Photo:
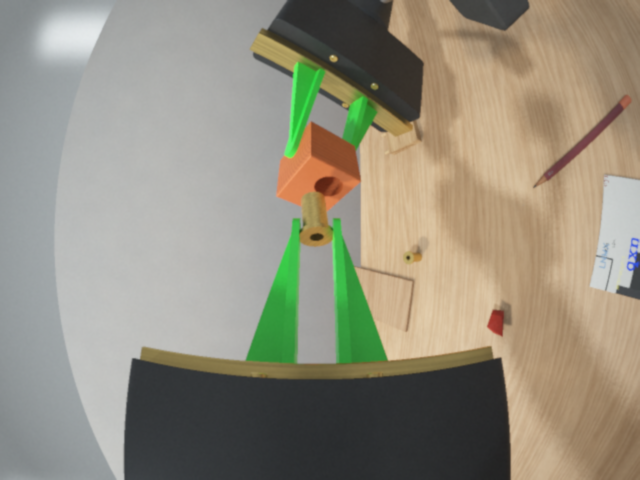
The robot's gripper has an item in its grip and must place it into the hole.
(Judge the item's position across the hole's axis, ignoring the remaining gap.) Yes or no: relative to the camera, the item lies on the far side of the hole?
No
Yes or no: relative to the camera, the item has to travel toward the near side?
No
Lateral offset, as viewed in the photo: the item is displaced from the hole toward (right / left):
Left
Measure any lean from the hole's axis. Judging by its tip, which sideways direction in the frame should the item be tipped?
Right
